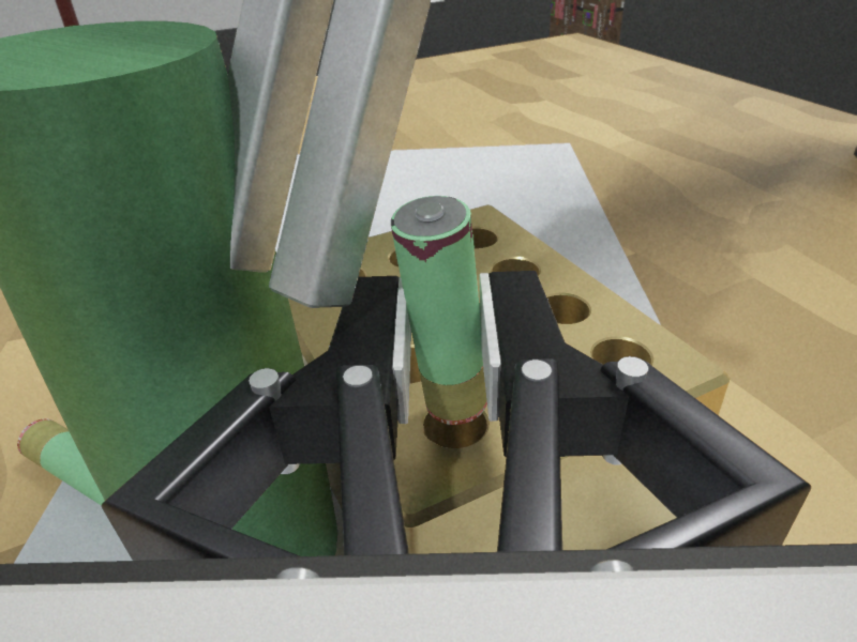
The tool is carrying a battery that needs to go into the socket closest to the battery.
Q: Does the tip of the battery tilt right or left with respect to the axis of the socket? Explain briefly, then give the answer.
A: Tip at (456, 400)
50 mm back along its center line: (429, 215)
If it were straight, that would be at (452, 200)
The difference has a component of 22.6 px left
At about 5.59 px/mm, that's 22.6 / 5.59 = 4.0 mm
Its tail end leans asin(4.0 / 50) = 5° that way, so its tip points right
So: right

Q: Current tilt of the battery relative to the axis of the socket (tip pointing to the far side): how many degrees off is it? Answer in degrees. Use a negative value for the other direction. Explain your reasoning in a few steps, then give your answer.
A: If it were straight, the battery would be seen about 46° from end-on
It's seen about 41° from end-on
Its tail end leans 46 - 41 = 5° to the near side, so its tip points to the far side
So: +5
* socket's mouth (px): (455, 422)
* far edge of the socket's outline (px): (454, 400)
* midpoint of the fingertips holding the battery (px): (444, 301)
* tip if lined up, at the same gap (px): (454, 403)
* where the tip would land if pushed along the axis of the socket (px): (457, 420)
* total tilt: 7 degrees
